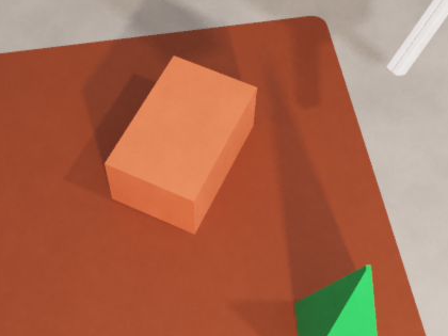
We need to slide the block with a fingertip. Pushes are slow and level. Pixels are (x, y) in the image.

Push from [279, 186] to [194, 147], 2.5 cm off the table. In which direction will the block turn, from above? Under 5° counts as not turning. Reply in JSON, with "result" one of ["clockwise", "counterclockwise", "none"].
{"result": "none"}
